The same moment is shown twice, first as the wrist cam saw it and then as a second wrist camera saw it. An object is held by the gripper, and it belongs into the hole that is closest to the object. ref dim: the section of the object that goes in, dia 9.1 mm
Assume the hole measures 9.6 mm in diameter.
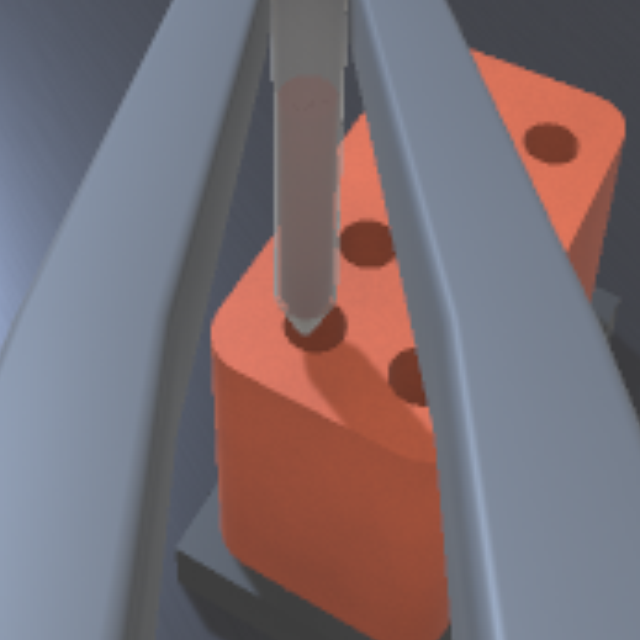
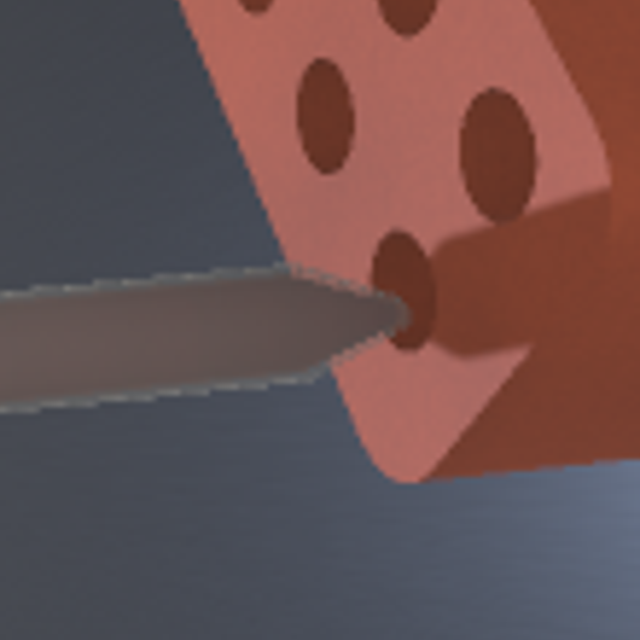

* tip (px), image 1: [305, 328]
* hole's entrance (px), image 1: [315, 325]
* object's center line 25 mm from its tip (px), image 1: [306, 214]
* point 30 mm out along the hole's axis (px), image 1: [318, 187]
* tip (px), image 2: [402, 312]
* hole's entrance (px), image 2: [402, 291]
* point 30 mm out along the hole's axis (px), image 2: [25, 328]
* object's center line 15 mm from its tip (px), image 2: [214, 331]
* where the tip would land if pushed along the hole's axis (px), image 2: [403, 312]
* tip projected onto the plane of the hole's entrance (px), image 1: [305, 328]
